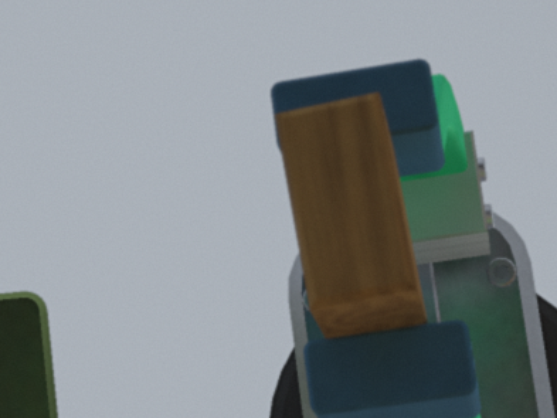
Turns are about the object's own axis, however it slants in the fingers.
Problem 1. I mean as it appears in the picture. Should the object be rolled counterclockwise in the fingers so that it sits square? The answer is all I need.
No

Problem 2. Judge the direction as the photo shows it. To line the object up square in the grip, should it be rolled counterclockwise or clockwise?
Clockwise

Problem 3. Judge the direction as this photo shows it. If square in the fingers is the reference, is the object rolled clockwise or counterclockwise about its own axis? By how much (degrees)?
Counterclockwise, 3°
